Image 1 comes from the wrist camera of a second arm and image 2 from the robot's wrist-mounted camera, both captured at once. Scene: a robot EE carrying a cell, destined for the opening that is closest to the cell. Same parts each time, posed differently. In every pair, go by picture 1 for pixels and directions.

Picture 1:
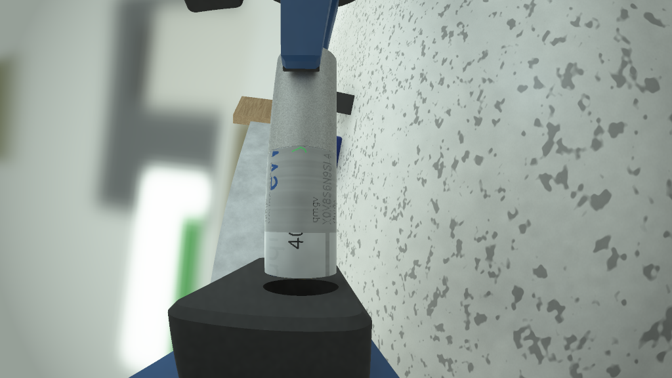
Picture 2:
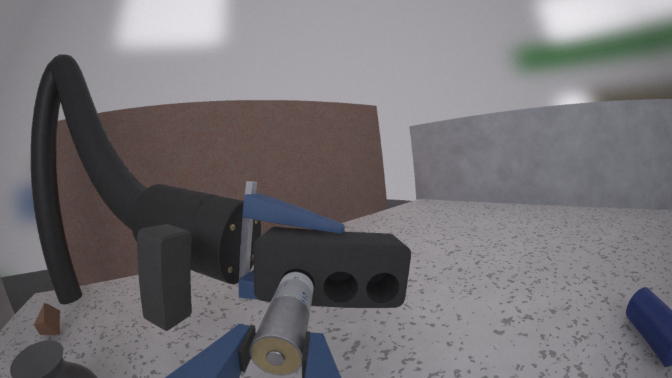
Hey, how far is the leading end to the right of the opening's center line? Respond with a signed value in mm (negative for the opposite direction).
0
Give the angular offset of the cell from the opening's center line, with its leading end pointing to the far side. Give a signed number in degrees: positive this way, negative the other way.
0
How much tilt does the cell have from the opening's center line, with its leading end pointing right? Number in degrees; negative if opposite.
0
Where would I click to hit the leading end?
(300, 272)
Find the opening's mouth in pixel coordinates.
(300, 286)
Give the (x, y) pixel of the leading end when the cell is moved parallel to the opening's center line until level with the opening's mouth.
(300, 286)

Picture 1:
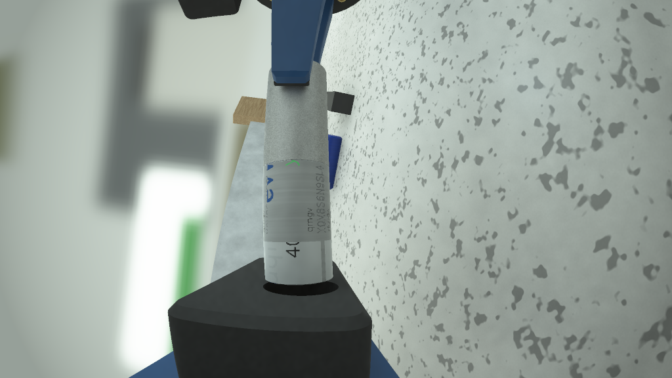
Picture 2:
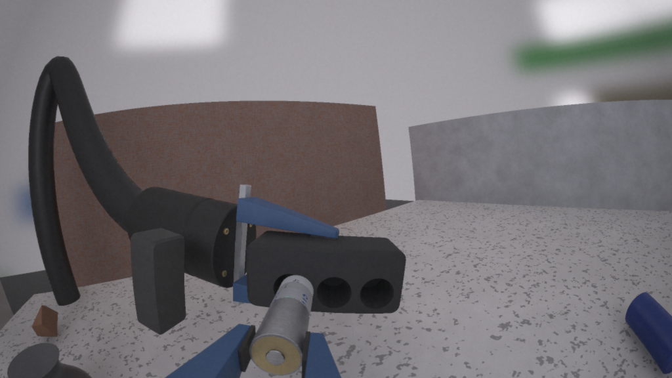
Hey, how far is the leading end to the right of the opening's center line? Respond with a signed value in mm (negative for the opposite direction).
0
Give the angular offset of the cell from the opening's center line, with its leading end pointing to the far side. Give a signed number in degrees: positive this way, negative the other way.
0
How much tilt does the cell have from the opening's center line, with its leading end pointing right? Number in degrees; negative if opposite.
2
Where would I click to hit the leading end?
(299, 278)
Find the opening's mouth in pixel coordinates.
(300, 286)
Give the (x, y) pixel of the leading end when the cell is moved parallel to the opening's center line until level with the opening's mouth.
(299, 283)

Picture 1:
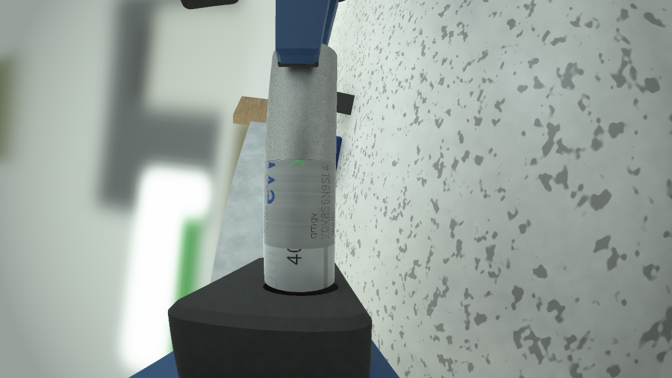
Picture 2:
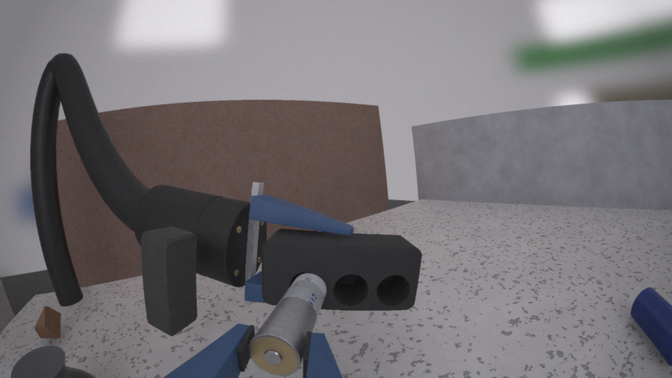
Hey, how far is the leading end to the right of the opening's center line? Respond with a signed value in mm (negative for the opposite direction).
0
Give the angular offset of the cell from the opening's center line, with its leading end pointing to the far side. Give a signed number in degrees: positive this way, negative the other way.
7
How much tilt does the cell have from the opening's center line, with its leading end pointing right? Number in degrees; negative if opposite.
0
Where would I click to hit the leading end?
(299, 280)
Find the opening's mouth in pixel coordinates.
(300, 286)
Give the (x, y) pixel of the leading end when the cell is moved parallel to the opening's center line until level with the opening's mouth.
(299, 284)

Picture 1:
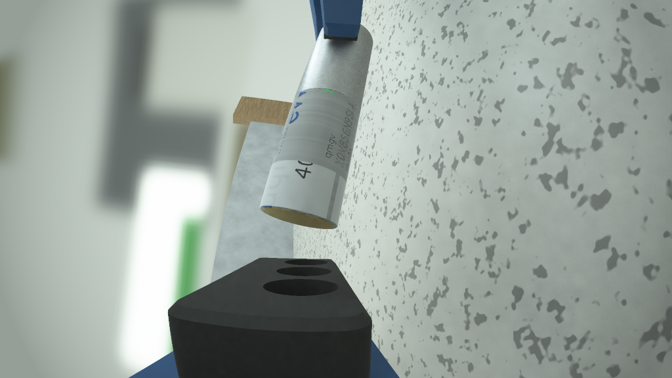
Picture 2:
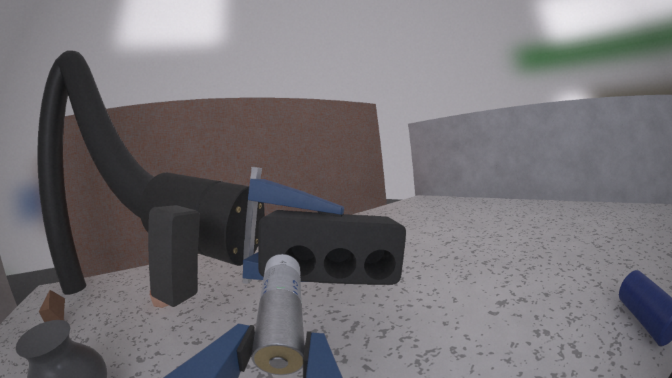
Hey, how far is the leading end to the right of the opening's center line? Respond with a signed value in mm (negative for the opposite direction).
-1
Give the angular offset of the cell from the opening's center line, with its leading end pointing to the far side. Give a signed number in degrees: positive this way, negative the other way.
-7
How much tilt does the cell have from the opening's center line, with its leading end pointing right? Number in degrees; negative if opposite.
-12
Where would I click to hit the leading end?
(297, 219)
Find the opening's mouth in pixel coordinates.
(300, 286)
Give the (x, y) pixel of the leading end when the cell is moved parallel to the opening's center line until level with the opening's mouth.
(298, 292)

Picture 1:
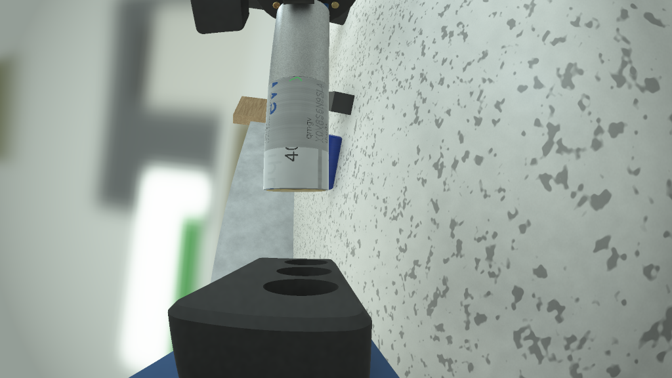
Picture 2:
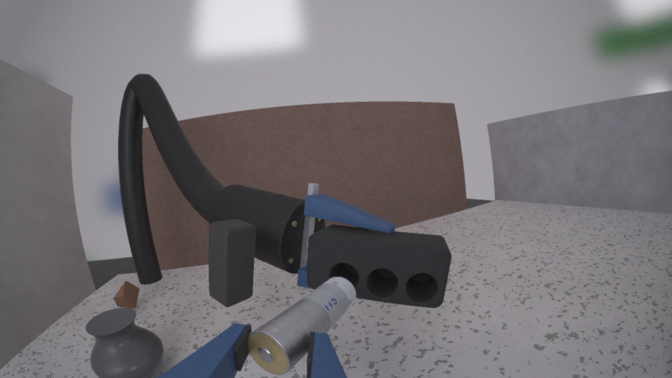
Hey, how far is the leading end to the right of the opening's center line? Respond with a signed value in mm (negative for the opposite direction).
-2
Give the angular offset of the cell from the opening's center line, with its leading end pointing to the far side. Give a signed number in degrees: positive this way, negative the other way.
6
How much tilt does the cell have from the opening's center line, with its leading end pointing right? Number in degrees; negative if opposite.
1
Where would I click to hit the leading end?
(296, 190)
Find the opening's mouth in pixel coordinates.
(300, 286)
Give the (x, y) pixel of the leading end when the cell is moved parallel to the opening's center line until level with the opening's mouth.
(295, 281)
